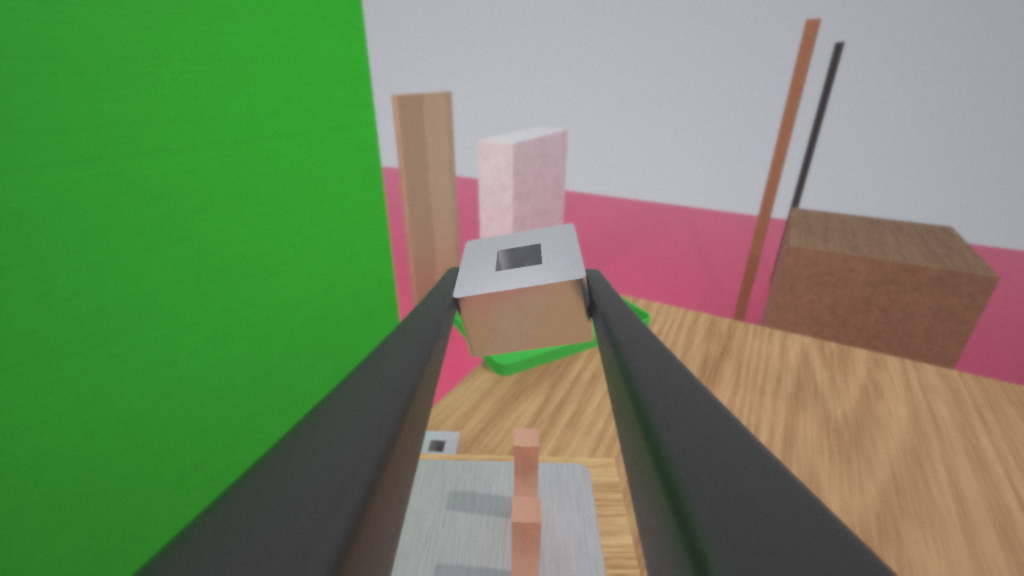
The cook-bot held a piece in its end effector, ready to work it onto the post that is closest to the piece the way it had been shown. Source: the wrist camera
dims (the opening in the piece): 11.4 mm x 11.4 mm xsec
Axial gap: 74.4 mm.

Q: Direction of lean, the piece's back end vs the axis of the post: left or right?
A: left
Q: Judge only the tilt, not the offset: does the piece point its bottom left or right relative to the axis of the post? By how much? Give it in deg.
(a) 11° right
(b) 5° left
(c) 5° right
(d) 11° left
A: a
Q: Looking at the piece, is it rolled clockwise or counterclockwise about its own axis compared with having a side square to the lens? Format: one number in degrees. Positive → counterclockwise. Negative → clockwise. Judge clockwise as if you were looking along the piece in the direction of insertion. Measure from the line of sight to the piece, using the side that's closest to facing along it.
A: -6
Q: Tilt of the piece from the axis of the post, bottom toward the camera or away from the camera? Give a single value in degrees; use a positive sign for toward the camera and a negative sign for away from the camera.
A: -6
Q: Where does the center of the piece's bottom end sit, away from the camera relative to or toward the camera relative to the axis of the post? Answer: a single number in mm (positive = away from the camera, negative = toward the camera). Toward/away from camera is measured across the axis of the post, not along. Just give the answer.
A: +1
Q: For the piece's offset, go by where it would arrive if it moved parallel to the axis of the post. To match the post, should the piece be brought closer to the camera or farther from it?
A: Closer
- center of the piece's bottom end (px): [530, 314]
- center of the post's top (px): [526, 509]
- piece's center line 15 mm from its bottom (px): [520, 266]
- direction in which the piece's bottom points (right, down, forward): [0.19, 0.84, 0.50]
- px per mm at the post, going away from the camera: 2.6
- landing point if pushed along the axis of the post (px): [526, 507]
